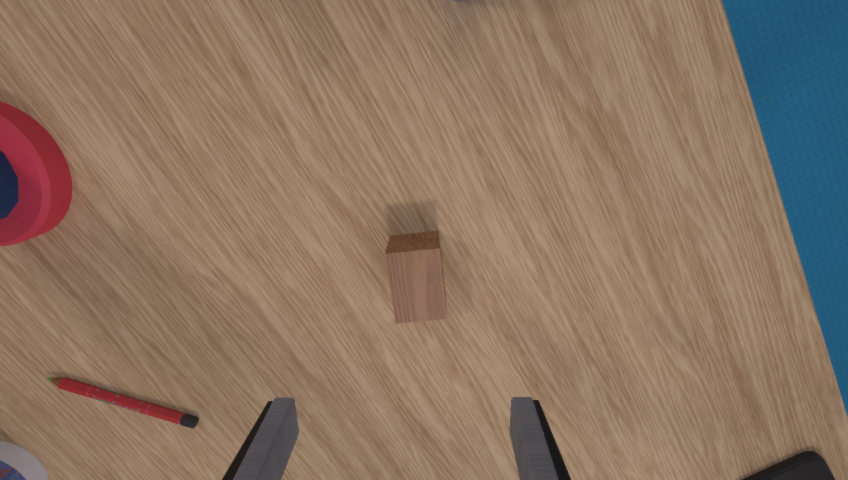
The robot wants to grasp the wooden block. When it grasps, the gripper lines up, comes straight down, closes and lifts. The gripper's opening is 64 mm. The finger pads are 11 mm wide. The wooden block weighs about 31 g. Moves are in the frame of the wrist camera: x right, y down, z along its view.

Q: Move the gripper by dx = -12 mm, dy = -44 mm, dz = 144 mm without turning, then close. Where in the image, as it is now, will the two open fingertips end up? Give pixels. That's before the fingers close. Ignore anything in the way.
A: [343, 254] and [445, 253]

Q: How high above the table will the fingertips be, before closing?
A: 19 mm

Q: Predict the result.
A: It's held firmly, and lifts cleanly.
